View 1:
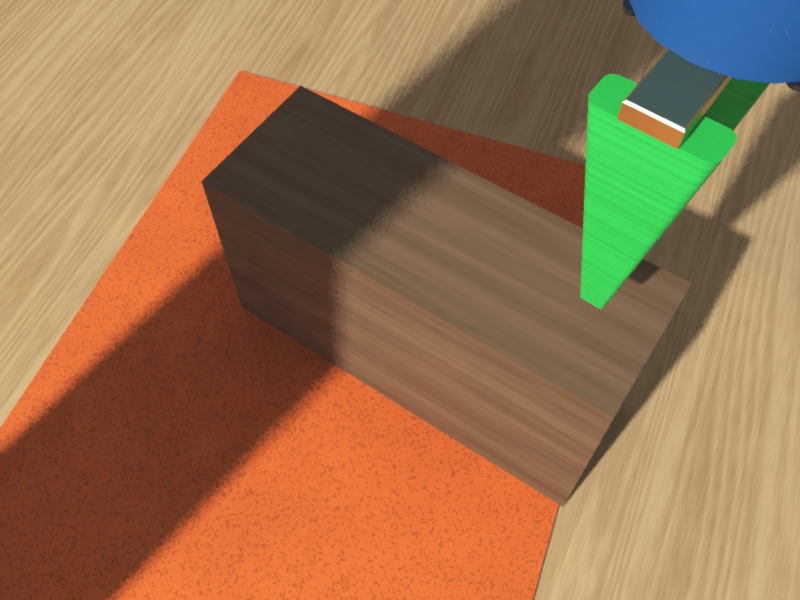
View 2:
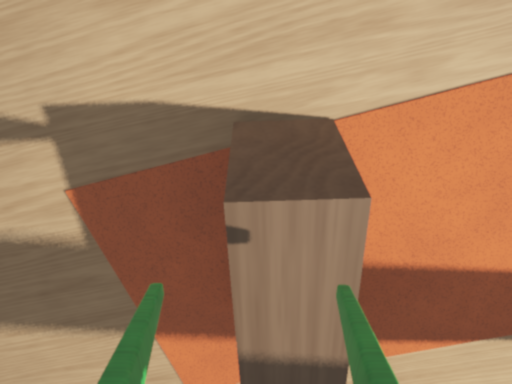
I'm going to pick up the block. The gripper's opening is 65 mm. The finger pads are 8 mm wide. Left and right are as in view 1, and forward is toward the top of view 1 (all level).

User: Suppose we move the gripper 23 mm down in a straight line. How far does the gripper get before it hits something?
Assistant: All the way
